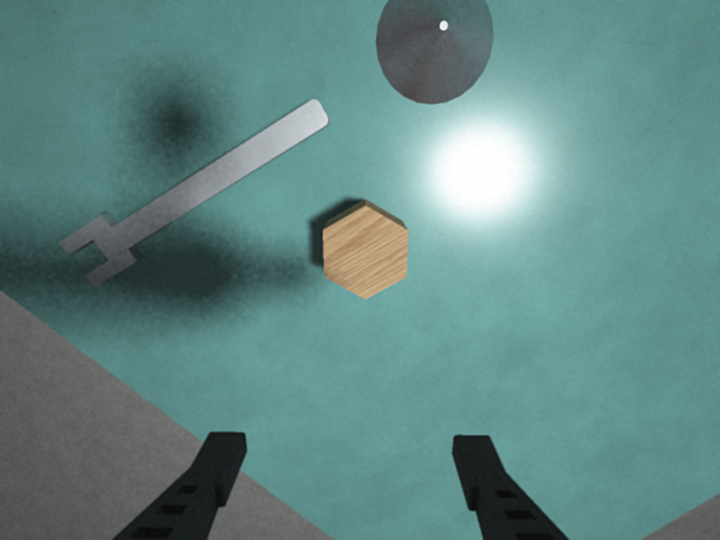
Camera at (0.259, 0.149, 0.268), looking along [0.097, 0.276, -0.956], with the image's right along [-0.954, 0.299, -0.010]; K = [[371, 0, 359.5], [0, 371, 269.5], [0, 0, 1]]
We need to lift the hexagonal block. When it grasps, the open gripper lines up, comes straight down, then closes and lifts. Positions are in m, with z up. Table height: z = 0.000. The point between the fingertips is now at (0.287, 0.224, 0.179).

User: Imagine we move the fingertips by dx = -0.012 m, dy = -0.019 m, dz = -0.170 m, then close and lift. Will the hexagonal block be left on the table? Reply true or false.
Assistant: false

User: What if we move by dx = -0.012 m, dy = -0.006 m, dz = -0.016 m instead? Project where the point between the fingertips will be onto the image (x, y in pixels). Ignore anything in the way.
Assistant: (382, 383)

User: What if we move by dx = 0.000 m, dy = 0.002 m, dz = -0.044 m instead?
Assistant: (355, 368)

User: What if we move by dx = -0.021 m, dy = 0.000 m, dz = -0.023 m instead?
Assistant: (408, 379)

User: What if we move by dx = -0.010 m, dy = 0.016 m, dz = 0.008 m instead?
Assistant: (398, 499)

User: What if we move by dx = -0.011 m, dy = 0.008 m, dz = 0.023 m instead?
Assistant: (401, 529)
